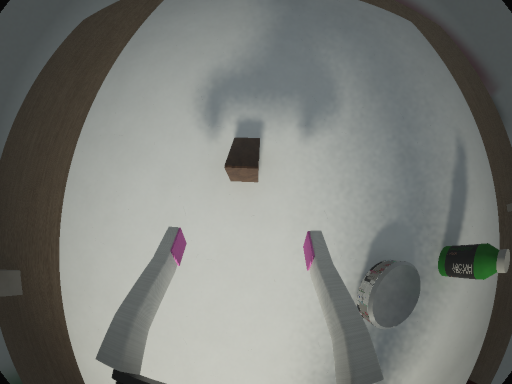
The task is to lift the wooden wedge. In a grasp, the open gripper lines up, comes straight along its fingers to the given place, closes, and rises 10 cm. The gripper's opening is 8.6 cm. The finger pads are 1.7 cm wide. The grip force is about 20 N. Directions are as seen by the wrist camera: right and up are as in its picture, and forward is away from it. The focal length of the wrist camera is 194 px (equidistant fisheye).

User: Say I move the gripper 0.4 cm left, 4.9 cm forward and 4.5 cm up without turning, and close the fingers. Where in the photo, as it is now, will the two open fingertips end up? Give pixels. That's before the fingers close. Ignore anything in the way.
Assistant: (197, 178) and (288, 179)

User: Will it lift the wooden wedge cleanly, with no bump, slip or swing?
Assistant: No.

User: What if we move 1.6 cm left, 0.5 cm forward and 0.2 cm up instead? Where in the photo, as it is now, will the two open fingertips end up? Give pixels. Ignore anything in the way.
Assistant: (167, 230) and (281, 235)

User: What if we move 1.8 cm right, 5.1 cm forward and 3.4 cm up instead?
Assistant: (220, 189) and (310, 190)

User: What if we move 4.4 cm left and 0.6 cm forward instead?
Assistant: (138, 230) and (242, 237)
